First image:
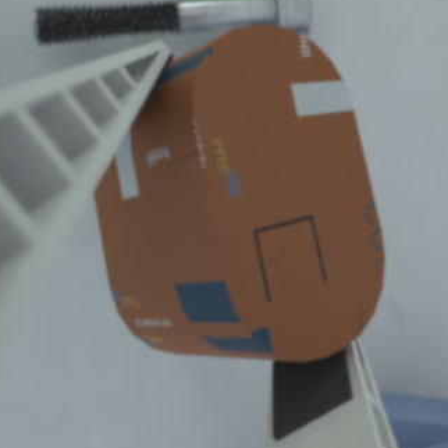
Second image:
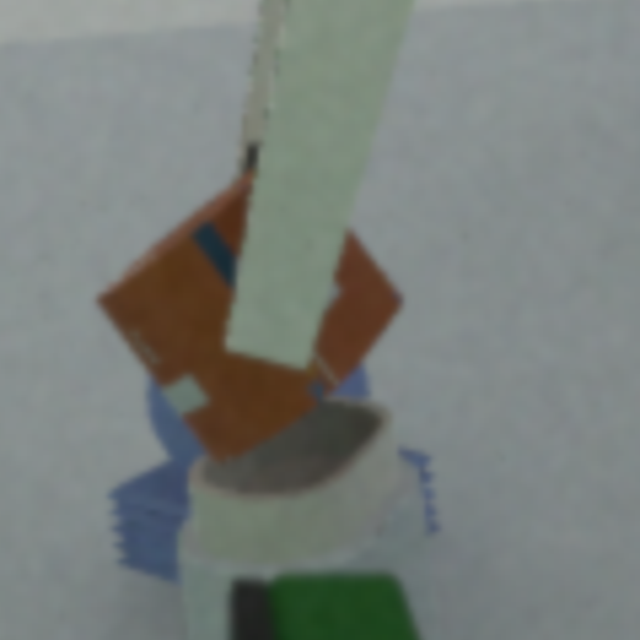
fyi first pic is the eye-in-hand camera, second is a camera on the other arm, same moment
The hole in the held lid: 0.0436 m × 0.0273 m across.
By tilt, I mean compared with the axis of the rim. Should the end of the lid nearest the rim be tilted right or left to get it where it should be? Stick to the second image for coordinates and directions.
left
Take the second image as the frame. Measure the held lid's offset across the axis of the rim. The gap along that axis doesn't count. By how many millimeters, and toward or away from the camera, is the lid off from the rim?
1.9 mm toward the camera.
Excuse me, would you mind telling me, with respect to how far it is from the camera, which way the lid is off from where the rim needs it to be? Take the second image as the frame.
Too near the camera
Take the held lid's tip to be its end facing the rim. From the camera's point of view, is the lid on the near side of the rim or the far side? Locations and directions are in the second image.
The near side.
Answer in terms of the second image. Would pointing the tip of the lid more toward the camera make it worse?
Yes
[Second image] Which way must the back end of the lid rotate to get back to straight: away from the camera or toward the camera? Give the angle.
Toward the camera, 10°
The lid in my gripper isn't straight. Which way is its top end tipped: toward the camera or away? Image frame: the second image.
Away from the camera.
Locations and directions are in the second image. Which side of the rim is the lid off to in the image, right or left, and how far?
Right, 4.5 mm
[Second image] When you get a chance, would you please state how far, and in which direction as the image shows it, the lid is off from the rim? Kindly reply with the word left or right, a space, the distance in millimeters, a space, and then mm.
right 4.5 mm
